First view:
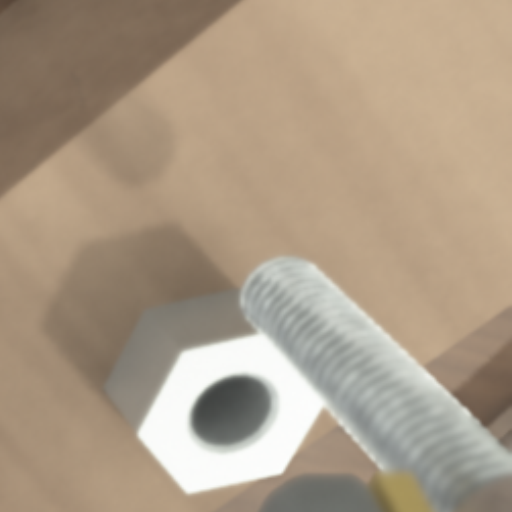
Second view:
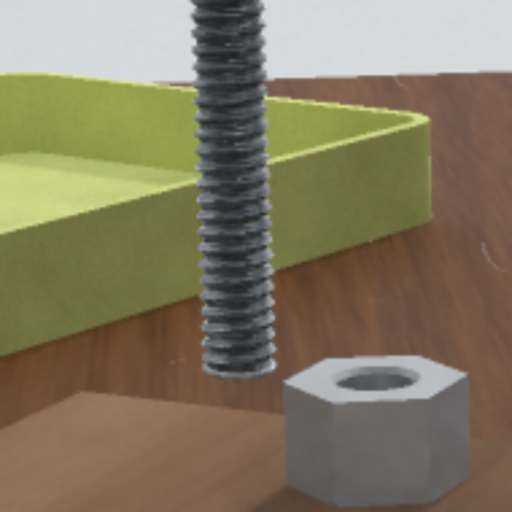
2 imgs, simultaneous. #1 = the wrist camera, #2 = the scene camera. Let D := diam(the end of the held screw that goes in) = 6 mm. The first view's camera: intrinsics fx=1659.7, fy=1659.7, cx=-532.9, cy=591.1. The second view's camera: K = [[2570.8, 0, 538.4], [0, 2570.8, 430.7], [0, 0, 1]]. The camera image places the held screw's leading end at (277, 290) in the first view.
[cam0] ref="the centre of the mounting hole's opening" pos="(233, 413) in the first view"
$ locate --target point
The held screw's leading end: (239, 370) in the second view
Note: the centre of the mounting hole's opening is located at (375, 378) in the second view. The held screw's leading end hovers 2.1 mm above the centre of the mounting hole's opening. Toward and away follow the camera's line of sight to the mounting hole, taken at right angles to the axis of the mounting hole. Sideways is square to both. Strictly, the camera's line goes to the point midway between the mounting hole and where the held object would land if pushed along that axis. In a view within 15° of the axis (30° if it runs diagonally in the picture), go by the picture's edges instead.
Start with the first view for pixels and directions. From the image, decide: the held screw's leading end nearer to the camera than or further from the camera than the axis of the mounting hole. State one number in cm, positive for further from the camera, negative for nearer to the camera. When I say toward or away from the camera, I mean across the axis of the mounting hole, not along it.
-0.78
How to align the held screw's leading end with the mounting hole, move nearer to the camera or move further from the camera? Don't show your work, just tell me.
Further
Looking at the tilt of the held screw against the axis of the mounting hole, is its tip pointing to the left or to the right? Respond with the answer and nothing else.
Right
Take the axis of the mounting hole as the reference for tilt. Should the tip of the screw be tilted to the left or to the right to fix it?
The tip should be tilted to the left.
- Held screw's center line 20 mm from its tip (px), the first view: (386, 402)
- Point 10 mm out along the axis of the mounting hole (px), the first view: (283, 470)
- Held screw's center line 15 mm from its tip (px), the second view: (233, 189)
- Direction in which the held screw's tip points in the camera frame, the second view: [-0.01, 0.94, 0.33]
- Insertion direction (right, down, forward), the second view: [0.01, 0.96, 0.29]
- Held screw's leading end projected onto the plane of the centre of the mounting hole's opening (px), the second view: (240, 395)
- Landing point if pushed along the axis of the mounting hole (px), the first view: (266, 280)
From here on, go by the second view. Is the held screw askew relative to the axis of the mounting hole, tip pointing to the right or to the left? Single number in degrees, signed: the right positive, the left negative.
-1
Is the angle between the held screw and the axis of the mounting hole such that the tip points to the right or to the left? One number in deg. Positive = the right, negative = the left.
-1
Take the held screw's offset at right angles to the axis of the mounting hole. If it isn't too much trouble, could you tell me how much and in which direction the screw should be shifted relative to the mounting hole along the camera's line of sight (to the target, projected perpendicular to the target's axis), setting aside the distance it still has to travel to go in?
3.6 mm away from the camera
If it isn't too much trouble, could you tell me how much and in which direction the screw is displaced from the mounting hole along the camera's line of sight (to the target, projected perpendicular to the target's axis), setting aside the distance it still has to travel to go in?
3.6 mm toward the camera
